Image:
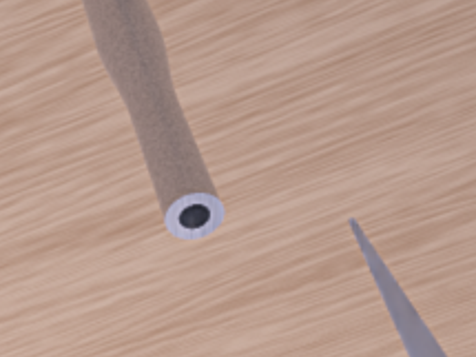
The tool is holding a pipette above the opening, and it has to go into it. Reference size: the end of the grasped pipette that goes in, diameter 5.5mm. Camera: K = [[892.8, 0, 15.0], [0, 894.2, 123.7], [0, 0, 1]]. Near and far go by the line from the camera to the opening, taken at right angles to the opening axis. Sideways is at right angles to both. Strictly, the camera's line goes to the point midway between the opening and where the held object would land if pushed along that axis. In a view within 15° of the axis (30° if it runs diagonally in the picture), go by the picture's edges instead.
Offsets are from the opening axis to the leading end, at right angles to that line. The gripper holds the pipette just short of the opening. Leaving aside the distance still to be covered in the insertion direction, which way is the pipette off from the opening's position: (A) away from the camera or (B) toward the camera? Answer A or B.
B

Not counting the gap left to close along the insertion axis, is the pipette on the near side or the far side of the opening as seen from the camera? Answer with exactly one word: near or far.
near

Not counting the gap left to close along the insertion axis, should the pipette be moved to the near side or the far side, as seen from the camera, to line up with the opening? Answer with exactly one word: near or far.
far

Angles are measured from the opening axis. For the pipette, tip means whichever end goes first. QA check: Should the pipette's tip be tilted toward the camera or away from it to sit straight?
The tip should be tilted 2° away from the camera.

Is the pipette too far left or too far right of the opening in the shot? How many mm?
Right, 24 mm
